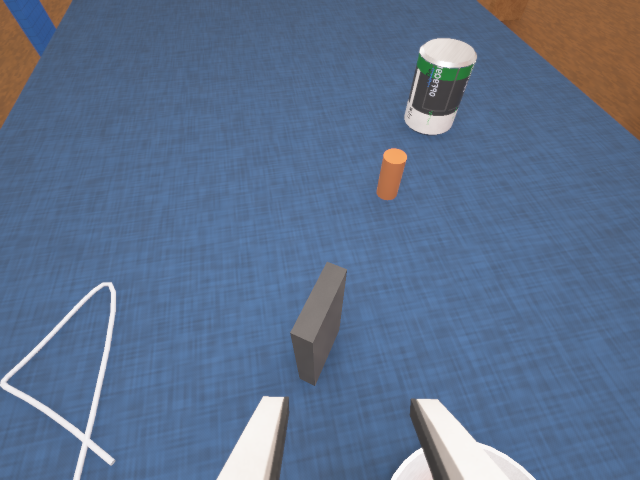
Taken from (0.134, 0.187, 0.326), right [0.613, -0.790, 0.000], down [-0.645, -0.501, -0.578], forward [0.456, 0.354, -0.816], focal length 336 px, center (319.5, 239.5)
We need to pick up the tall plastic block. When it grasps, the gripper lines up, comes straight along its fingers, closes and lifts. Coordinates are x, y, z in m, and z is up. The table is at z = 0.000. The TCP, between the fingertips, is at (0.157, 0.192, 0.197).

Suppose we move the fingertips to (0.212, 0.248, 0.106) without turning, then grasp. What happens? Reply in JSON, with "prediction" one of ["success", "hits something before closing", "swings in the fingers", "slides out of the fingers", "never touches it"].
{"prediction": "success"}

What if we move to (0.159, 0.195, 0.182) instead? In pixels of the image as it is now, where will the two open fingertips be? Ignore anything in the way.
(291, 401) and (398, 402)

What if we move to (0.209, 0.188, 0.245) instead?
(400, 233) and (541, 235)

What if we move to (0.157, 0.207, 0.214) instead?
(250, 364) and (379, 366)

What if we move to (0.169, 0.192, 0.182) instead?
(311, 385) and (416, 386)
